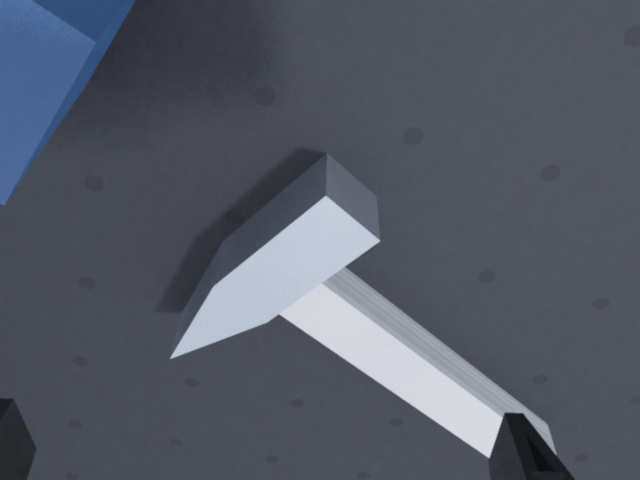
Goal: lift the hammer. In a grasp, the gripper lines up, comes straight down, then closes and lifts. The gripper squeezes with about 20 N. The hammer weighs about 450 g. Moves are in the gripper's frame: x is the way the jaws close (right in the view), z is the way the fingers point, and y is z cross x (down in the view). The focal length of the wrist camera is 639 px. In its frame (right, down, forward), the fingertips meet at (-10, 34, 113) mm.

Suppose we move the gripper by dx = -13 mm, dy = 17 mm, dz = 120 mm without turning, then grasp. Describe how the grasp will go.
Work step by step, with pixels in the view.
Open fingertips: (134, 150) and (379, 157)
Their height above the table: 6 mm
Way in: clear.
The fingers overlap it by 20 mm from their tips.
They meet a corner or a slope.
That's too steep for friction to hold.
Answer: It slips out as the fingers close.

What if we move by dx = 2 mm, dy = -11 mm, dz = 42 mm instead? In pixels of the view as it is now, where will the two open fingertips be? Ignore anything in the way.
(95, 227) and (478, 238)

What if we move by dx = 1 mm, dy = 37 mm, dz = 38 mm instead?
(125, 385) and (445, 394)
